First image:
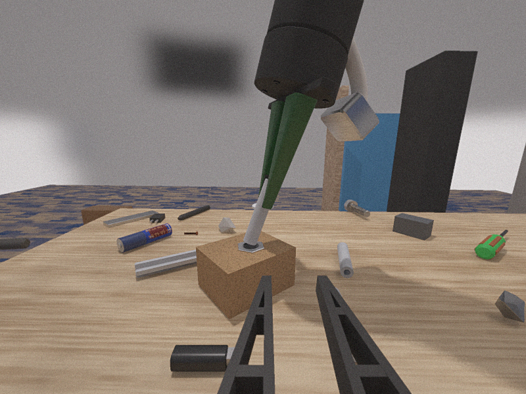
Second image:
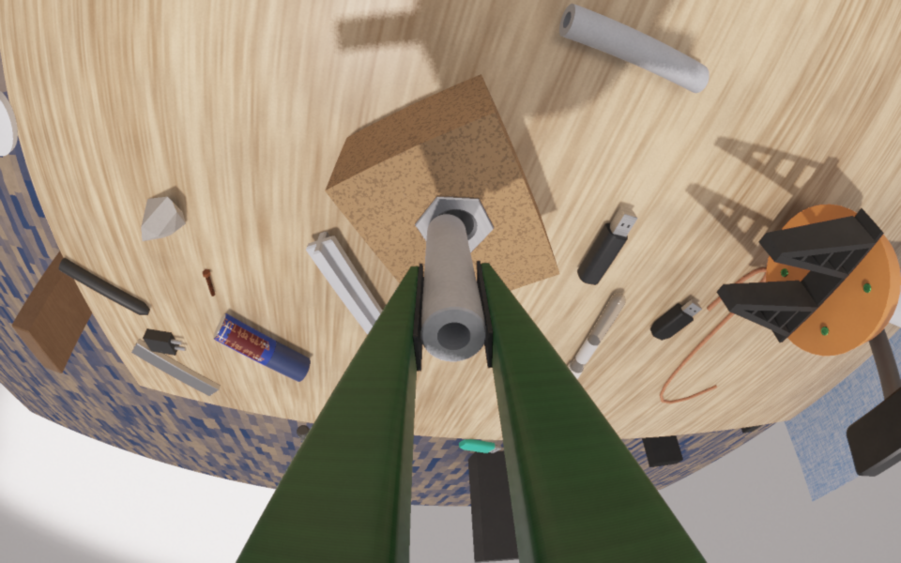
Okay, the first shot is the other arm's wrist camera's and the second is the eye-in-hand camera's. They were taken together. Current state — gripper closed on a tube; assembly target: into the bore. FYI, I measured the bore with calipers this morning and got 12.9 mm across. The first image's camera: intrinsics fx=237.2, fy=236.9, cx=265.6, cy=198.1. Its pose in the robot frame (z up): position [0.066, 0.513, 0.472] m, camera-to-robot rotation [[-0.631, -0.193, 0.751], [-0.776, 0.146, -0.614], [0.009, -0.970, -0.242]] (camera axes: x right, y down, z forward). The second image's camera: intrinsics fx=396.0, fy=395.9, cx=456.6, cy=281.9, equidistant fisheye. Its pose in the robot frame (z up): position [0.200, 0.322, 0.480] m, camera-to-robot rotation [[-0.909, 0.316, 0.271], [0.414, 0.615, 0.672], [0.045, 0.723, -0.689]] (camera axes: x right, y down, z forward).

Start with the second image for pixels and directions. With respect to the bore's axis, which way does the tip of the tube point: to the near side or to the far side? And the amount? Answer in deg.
far side, 20 deg
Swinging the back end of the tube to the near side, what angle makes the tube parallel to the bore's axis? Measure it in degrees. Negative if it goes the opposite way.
-20
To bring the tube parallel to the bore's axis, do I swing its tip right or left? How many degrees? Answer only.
right, 1 deg
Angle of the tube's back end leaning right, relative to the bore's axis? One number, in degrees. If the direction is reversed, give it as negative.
1
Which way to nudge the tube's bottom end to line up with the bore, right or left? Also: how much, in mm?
right, 3 mm
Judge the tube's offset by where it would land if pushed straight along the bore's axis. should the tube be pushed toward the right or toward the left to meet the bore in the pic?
toward the right
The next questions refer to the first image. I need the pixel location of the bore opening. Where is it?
[250, 245]
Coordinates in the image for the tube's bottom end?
[249, 241]
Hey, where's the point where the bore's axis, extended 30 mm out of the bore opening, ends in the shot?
[250, 214]
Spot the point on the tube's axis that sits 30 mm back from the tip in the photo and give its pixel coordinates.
[260, 212]
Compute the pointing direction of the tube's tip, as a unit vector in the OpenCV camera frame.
[-0.34, 0.93, 0.15]
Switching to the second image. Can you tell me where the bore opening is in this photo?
[454, 227]
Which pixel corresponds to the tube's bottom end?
[446, 232]
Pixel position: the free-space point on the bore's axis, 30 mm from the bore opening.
[459, 295]
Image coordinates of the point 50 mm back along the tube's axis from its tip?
[452, 310]
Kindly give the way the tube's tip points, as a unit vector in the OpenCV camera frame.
[-0.05, -0.44, 0.90]
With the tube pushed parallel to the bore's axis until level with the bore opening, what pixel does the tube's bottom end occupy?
[446, 228]
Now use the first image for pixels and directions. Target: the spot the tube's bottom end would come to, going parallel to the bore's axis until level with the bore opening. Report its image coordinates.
[249, 244]
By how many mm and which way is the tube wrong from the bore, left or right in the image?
1 mm left
